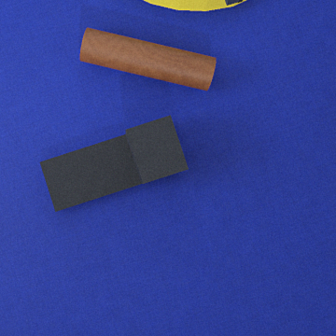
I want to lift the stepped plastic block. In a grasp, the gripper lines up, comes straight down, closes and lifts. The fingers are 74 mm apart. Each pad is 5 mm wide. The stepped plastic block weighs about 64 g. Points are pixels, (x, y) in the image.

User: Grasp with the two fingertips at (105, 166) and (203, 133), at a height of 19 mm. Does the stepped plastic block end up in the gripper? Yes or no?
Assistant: Yes
